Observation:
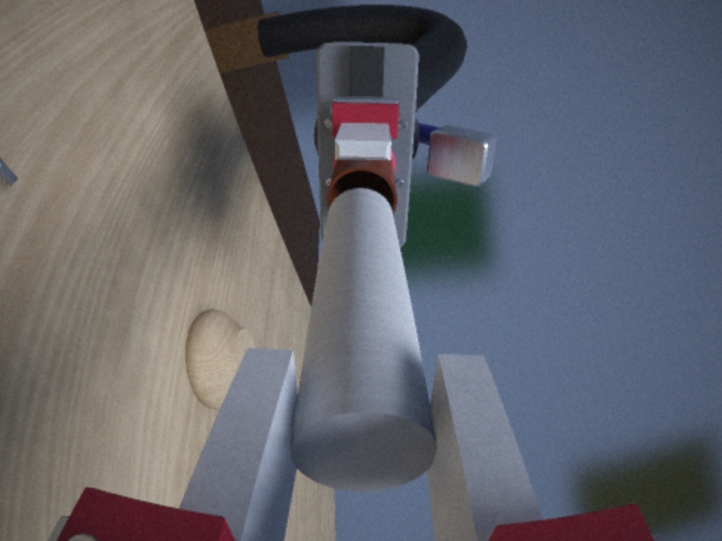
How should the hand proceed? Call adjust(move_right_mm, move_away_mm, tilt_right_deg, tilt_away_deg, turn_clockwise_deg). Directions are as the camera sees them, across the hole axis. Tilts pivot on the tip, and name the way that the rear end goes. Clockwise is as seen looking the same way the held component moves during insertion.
adjust(0.0, -3.3, -2, 3, 0)
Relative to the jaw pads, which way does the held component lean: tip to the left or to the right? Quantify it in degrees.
left, 2 degrees
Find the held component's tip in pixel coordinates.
(360, 219)
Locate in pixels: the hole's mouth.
(361, 200)
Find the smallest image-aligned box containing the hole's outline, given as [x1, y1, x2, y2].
[329, 170, 393, 228]
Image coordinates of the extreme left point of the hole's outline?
(329, 198)
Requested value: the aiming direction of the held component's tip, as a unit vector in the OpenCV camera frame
[-0.02, -0.58, 0.81]
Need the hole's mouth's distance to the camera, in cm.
15.5 cm
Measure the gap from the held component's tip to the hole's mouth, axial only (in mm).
10 mm
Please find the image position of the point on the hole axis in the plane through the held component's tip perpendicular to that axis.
(360, 211)
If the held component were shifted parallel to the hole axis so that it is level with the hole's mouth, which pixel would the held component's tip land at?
(361, 208)
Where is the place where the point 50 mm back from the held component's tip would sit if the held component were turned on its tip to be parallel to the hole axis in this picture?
(354, 301)
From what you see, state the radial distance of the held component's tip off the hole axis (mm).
3 mm
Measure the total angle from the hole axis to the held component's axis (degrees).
4 degrees
